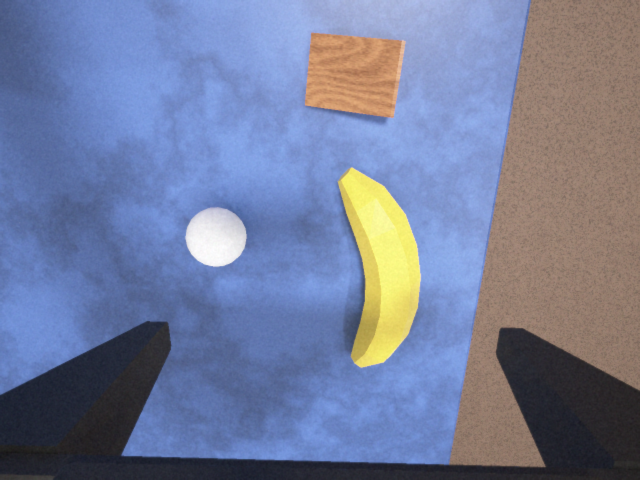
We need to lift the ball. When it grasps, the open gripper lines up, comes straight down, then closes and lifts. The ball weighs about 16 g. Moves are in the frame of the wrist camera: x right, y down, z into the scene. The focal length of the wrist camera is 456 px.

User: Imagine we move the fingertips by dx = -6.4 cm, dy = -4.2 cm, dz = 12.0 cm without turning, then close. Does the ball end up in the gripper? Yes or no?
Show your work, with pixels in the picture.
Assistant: Open fingertips: (128, 221) and (308, 223)
Their height above the table: 2.9 cm
Way in: clear.
The fingers overlap it by 0.5 cm from their tips.
They meet a corner or a slope.
That's too steep for friction to hold.
Answer: No

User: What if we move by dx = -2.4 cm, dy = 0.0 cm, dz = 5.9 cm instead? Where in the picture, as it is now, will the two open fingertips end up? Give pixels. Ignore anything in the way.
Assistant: (159, 307) and (393, 311)
